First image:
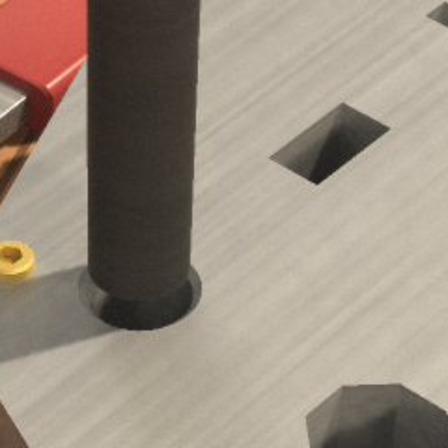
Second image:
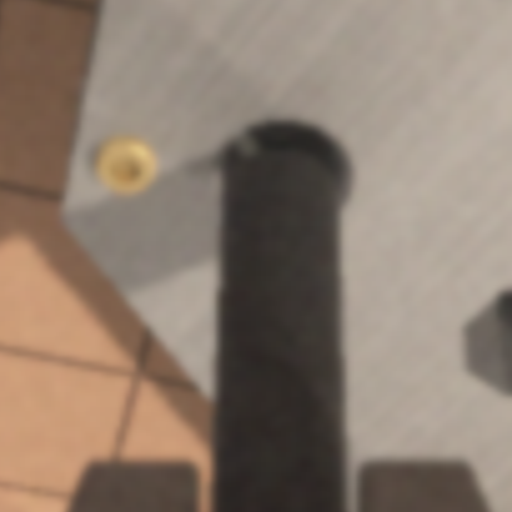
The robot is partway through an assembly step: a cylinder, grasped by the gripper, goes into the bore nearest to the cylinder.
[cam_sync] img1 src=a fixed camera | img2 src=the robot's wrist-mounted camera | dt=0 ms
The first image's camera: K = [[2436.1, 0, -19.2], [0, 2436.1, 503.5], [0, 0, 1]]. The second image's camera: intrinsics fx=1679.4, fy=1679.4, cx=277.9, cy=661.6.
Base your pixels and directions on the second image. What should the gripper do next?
It's lined up and straight, so slide it straight in.
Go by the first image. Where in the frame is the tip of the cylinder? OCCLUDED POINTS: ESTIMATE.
(138, 265)
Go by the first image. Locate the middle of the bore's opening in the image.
(139, 287)
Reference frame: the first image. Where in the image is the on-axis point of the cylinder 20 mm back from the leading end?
(141, 129)
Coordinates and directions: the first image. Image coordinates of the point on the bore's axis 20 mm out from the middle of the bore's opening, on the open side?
(142, 153)
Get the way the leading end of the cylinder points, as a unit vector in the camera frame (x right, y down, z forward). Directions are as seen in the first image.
[0.03, 0.67, 0.74]
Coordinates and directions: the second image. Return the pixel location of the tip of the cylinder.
(280, 200)
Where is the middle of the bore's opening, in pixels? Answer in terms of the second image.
(281, 179)
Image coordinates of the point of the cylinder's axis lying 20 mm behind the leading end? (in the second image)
(279, 335)
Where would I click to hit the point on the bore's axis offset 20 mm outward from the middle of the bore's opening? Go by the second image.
(282, 311)
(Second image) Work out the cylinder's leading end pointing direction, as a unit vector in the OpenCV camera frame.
[0.00, -0.79, 0.62]
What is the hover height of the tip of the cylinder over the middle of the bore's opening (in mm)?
3
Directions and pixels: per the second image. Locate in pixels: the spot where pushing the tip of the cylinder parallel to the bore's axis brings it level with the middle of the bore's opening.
(280, 179)
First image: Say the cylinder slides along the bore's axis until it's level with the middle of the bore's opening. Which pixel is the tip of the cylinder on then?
(138, 287)
